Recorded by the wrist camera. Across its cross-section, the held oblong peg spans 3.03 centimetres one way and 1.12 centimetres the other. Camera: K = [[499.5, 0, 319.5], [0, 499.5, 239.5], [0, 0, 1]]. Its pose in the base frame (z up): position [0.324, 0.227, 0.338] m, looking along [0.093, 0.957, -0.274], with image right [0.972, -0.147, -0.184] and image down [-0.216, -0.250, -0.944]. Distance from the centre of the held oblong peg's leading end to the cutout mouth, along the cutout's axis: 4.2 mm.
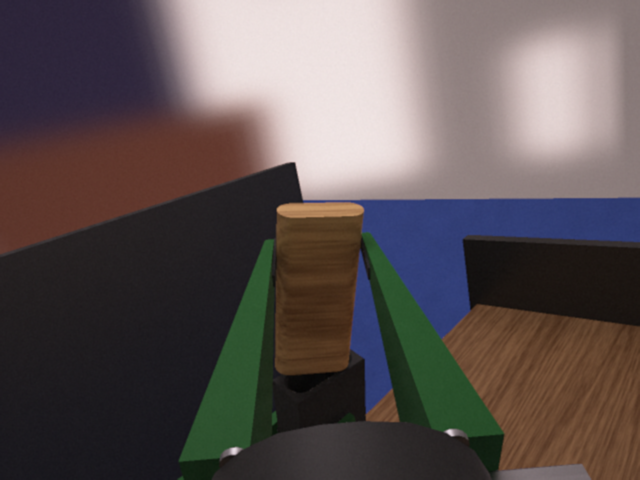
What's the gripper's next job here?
Swing the held oblong peg's tail end 6.2° to the left, pivoting on its tip. Roll it 30.6° anticlockwise, as seen from its tail end. Shift the held oblong peg 3 mm to the right and 1 mm away from the viewer. Then push it straight in.
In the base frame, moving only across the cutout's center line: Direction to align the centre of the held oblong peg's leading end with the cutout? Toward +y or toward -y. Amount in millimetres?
1 mm +y
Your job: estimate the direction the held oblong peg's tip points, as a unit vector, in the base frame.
[-0.20, 0.24, -0.95]
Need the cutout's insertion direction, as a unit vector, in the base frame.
[-0.09, 0.23, -0.97]
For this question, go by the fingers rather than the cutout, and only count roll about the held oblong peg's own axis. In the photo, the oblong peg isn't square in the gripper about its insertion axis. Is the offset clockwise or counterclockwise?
Counterclockwise
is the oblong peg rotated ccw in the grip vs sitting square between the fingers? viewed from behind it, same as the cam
yes
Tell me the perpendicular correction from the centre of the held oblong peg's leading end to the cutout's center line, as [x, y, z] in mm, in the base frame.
[2.8, 0.7, -0.1]
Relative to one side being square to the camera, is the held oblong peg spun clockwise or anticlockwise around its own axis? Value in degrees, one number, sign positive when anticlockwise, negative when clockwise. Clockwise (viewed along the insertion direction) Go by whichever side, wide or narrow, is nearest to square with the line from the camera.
+11.2
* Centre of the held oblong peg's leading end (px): (312, 363)
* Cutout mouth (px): (319, 368)
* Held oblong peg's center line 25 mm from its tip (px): (314, 314)
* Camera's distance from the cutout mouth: 21.5 cm
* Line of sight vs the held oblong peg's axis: 47.8°
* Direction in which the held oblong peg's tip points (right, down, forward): [-0.05, 0.88, 0.47]
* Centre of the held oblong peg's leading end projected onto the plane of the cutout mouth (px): (312, 371)
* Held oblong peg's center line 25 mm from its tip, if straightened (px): (307, 314)
